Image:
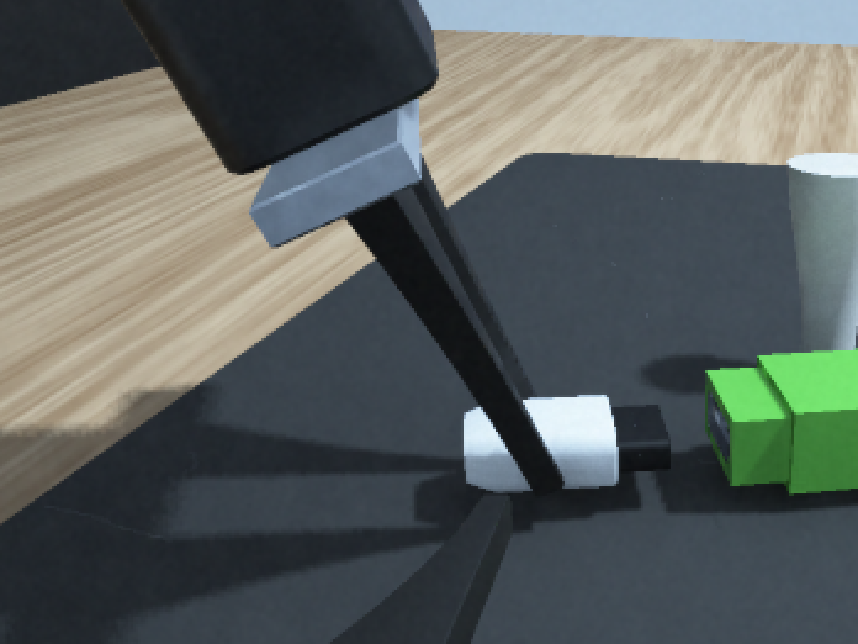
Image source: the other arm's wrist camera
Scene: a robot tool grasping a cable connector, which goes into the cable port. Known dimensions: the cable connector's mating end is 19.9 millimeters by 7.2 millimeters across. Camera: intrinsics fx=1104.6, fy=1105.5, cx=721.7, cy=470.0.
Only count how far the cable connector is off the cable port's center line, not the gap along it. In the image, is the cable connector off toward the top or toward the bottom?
Bottom
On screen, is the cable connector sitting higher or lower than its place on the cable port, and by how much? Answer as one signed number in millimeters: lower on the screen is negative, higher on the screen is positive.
-1.3 mm
